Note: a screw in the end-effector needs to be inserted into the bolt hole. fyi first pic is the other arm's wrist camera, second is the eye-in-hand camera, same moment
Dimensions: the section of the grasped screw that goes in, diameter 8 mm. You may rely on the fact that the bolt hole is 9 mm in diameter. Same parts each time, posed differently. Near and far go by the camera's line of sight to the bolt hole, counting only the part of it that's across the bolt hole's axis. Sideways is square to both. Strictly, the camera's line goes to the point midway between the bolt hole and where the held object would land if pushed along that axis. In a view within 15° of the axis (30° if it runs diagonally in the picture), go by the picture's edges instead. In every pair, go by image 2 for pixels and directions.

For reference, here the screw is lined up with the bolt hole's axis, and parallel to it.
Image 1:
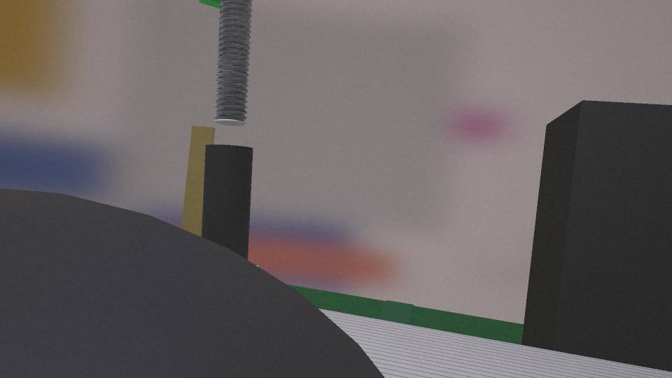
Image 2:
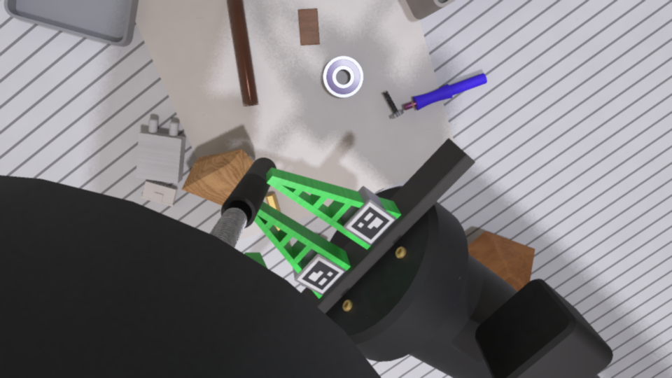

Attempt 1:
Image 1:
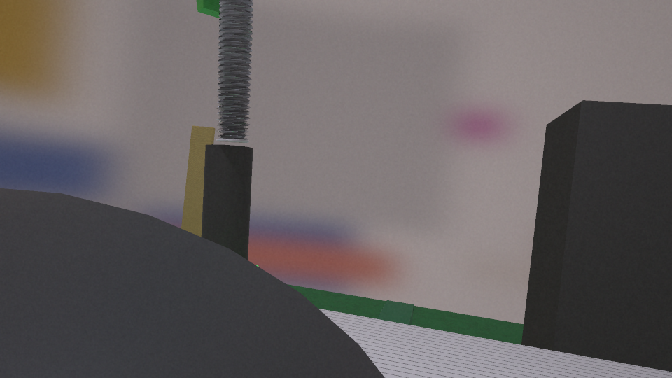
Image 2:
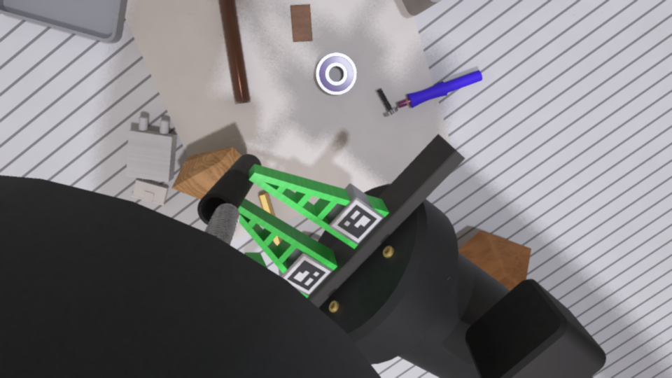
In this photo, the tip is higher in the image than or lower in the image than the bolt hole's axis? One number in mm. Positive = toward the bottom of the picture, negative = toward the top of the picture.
1.1
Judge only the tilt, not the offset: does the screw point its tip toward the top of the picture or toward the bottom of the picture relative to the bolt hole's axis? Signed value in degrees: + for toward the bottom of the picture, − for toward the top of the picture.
-3
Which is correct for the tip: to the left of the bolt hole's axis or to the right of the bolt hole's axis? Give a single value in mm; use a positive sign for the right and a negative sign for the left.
3.9

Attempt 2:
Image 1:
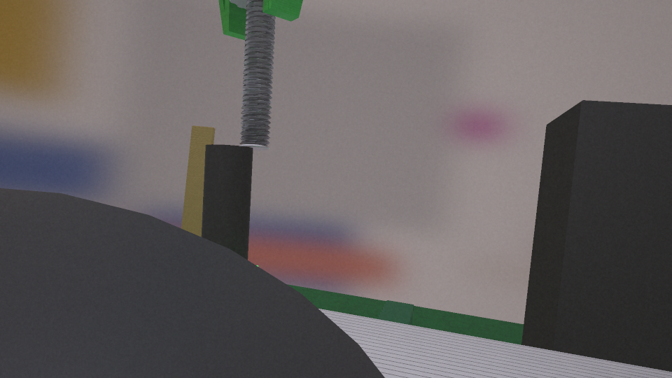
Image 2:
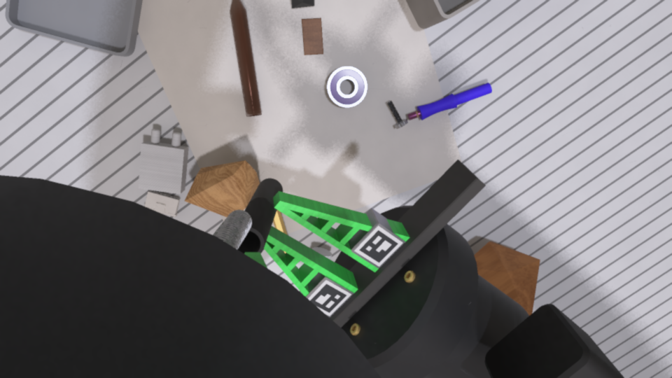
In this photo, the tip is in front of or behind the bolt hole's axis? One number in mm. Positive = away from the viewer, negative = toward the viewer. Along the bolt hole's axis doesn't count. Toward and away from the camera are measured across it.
-6.2
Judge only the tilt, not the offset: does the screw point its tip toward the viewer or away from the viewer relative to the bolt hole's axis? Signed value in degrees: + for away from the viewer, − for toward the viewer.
0
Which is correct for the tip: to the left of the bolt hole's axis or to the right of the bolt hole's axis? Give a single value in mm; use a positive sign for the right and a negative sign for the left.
-5.0

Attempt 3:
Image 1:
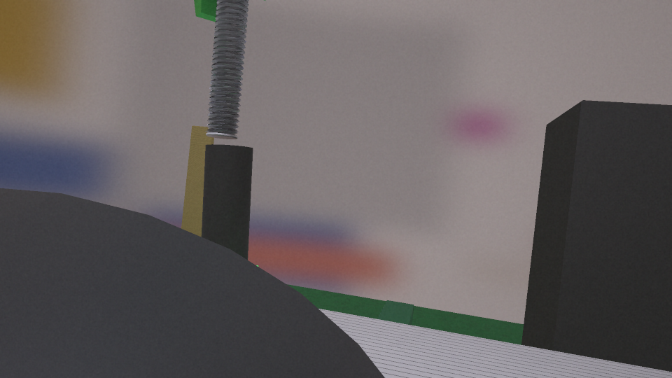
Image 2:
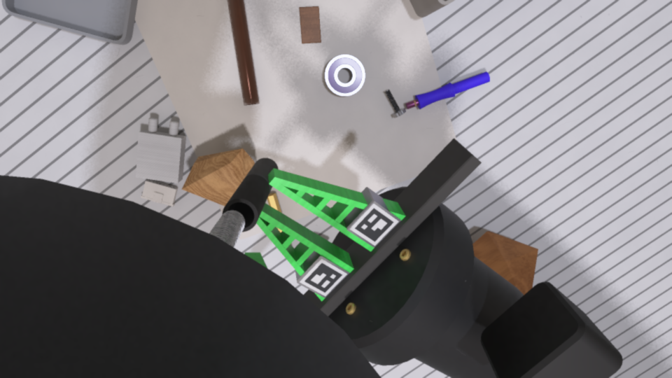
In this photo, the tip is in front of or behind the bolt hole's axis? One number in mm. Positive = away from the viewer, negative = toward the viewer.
2.1
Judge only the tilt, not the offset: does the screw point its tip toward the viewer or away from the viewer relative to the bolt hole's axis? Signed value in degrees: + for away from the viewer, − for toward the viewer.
2
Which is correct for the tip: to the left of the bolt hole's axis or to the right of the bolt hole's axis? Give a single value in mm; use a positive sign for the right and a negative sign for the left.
-1.1

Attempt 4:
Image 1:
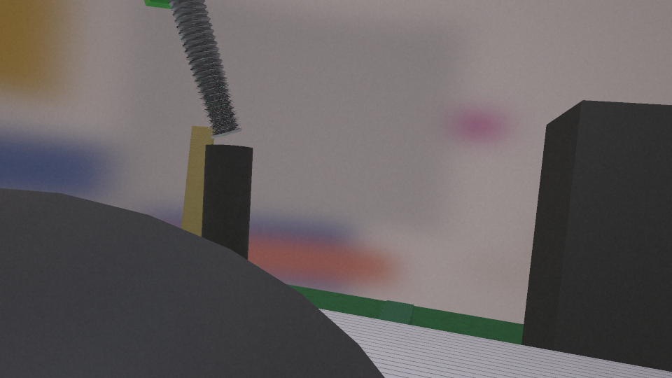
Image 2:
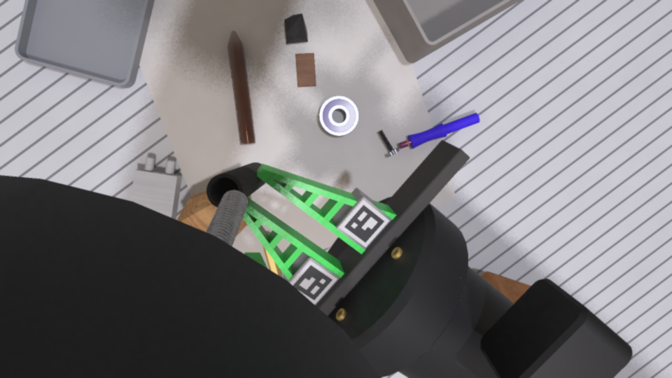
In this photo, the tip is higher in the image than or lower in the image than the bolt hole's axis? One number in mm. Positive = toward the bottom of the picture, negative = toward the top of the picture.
2.6
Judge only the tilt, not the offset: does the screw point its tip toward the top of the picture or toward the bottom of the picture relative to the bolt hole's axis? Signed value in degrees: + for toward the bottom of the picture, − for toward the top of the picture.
-21
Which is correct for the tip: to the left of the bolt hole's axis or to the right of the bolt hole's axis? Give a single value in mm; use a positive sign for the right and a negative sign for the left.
3.8

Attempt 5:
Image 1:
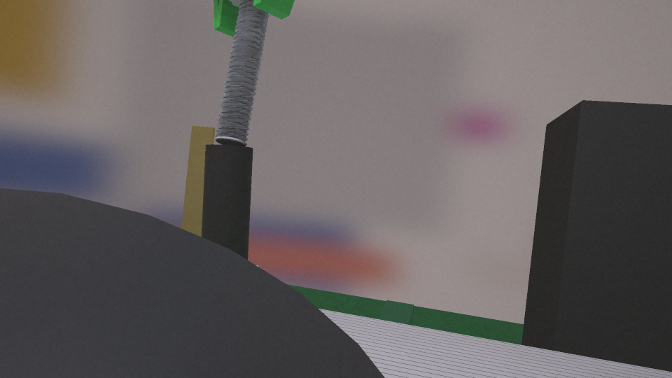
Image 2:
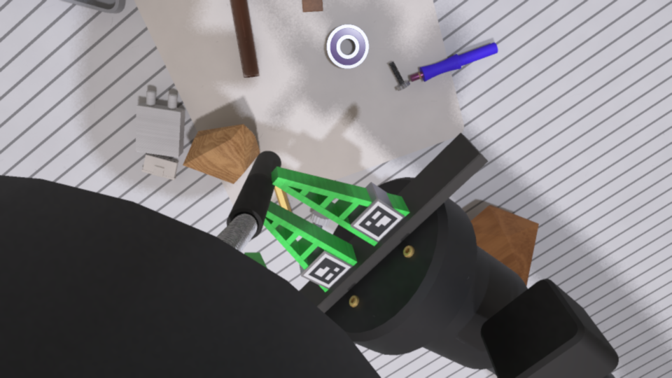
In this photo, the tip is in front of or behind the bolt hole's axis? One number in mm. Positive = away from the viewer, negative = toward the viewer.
-0.2
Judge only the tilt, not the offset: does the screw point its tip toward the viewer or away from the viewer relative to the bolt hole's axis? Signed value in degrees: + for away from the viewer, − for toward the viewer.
8
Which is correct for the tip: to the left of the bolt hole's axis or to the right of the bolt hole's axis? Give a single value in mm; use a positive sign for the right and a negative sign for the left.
0.3
